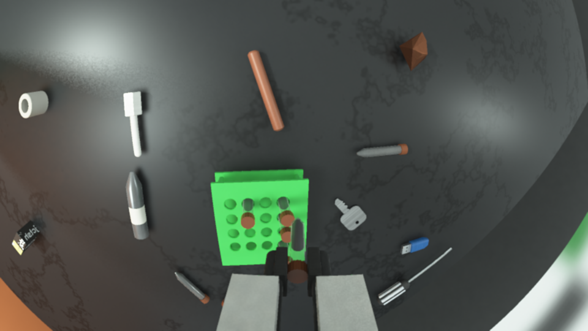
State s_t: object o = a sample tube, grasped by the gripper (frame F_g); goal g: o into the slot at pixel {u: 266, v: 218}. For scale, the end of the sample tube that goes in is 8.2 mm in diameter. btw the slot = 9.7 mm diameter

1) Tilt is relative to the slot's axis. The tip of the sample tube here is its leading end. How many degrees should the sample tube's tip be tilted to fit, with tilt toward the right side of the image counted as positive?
-10°
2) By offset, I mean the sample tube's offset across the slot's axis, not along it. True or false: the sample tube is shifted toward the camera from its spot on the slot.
True
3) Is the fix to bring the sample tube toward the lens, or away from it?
Away from the lens, 19.1 mm.
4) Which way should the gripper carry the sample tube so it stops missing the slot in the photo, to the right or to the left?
It should carry it to the left.
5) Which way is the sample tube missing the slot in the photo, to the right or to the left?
It's missing it to the right.
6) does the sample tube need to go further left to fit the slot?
yes
